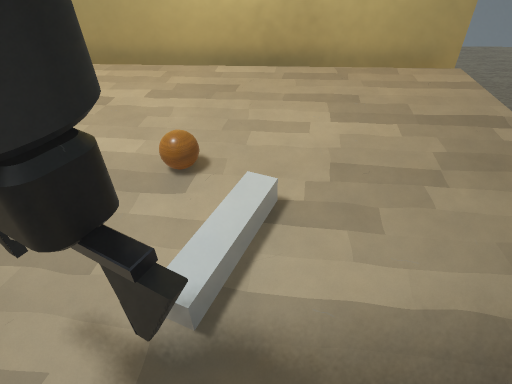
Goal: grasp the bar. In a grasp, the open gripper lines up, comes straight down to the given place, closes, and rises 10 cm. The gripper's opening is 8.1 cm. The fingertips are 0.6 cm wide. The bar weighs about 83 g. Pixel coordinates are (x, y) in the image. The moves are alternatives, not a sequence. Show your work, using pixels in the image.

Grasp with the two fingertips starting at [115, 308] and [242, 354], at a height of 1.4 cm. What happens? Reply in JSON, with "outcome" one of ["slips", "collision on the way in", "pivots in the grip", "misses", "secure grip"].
Way in: clear.
Between the pads: nothing. They close 0.6 cm to the side of it.
Answer: {"outcome": "misses"}

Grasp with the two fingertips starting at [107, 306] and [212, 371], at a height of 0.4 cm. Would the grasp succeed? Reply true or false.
Way in: clear.
Between the pads: nothing. They close 1.0 cm to the side of it.
Answer: false

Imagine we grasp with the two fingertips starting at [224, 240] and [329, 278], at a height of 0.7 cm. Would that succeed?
Way in: a finger hits the bar at [220, 226].
Answer: No.
